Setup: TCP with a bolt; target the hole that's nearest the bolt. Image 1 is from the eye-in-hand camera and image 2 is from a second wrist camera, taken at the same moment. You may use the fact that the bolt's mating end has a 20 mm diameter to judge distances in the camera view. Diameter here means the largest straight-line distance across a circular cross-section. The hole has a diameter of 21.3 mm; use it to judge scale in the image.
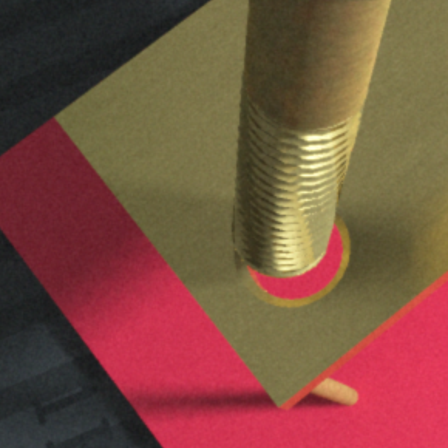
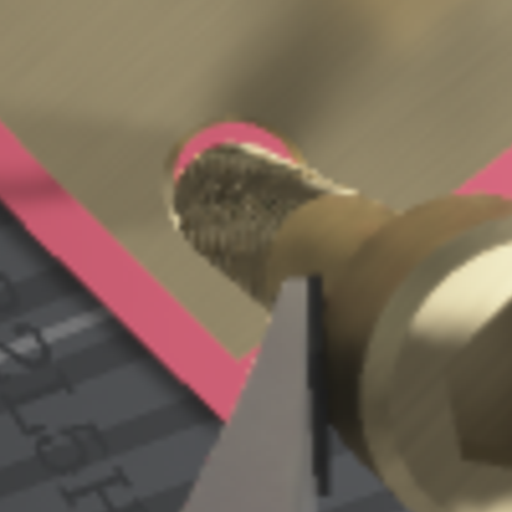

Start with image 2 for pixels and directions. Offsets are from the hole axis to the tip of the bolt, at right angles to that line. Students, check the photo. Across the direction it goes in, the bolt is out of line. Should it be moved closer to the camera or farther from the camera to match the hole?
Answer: Farther
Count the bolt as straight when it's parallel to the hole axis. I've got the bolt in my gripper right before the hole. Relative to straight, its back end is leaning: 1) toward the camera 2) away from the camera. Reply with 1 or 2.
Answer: 1
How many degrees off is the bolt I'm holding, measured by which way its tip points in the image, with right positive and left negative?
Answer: -14.7°
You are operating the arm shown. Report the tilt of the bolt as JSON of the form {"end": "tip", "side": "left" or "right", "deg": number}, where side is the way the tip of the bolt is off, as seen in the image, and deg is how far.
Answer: {"end": "tip", "side": "left", "deg": 14.7}
